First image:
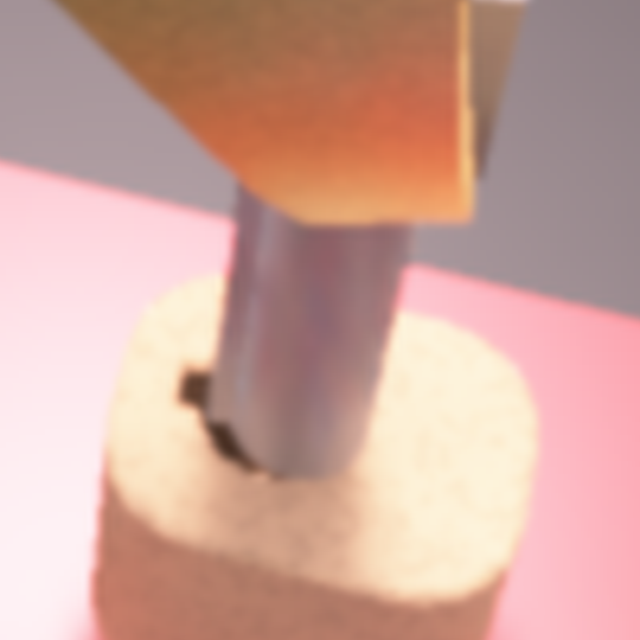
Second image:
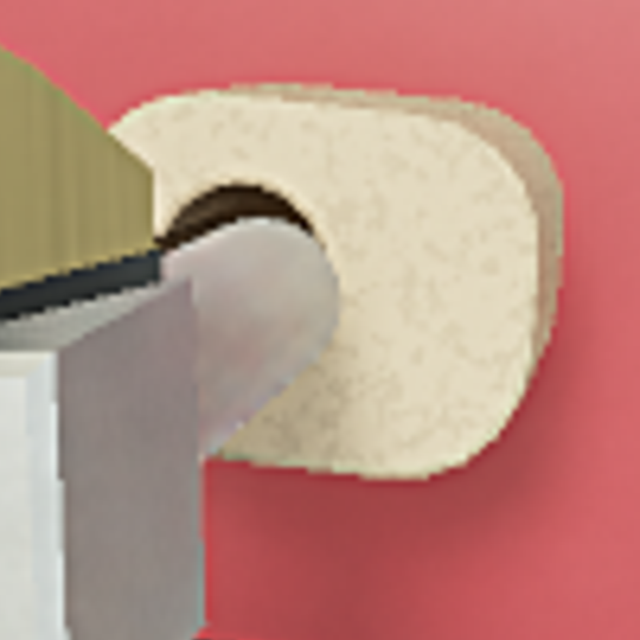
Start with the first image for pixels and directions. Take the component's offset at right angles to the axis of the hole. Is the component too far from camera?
No

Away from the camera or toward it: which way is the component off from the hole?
toward

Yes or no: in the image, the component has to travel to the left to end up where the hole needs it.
Yes

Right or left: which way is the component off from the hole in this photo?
It's off to the right.

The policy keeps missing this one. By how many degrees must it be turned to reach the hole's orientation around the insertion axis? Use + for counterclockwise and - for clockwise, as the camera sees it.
-7°

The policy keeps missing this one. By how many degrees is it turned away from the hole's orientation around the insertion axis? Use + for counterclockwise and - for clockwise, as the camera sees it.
7°

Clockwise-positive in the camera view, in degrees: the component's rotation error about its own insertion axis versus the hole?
-7°
